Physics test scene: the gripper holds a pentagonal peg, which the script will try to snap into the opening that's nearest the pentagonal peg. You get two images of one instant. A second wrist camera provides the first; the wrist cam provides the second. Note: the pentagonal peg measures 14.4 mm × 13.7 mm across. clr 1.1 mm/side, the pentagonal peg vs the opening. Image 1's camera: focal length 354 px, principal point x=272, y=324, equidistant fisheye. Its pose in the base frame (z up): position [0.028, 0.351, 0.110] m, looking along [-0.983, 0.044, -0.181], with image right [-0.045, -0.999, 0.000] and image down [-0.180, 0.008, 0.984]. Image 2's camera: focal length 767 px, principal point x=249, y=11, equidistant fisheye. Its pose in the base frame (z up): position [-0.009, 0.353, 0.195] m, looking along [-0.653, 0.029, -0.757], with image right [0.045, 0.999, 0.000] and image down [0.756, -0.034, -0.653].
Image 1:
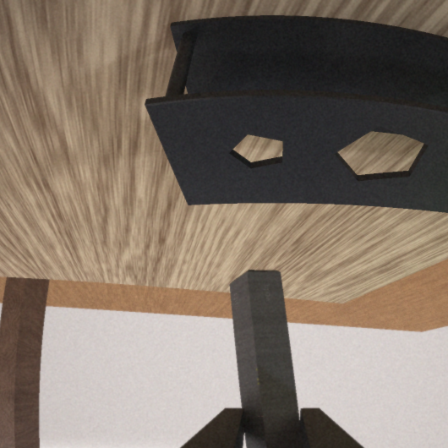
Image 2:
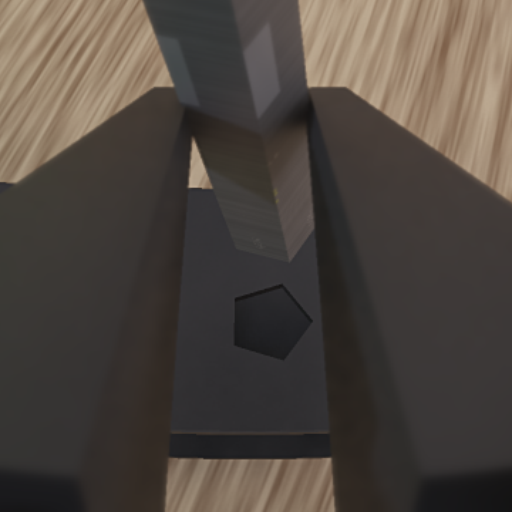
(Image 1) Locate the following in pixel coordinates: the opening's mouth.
x=258, y=152
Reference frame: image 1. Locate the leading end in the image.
x=257, y=277
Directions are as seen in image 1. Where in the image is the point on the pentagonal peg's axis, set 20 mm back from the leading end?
x=265, y=350
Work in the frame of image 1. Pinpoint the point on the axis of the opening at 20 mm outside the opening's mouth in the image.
x=257, y=209
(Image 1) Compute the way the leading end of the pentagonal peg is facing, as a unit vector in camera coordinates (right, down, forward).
[-0.12, -0.97, 0.23]
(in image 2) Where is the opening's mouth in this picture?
x=269, y=321
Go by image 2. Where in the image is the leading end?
x=274, y=223
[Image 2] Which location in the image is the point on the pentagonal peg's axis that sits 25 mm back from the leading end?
x=258, y=155
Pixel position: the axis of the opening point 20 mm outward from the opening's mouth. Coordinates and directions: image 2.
x=272, y=288
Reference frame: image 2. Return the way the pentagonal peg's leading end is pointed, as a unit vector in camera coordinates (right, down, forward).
[0.12, 0.61, 0.78]
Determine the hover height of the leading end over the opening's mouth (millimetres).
38.2 mm
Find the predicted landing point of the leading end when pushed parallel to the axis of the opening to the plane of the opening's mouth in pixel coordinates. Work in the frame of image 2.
x=269, y=300
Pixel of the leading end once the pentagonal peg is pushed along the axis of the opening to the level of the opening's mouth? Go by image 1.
x=259, y=161
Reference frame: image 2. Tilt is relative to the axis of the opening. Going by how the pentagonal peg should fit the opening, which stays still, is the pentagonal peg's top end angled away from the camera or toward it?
The top end is angled 4 degrees toward the camera.
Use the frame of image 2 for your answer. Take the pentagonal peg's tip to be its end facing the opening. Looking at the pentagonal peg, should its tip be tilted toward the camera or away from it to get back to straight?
toward
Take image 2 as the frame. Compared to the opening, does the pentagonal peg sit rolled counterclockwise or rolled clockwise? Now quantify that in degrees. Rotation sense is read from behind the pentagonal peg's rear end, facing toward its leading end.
0°
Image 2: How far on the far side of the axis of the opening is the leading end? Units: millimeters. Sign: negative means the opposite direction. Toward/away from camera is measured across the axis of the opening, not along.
4.7
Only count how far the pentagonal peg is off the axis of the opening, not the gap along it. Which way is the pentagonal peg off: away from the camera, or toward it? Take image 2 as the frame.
away
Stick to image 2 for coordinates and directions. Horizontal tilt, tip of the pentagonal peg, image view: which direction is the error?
Right
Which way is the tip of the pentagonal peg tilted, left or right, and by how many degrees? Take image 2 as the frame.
Right, 6 degrees
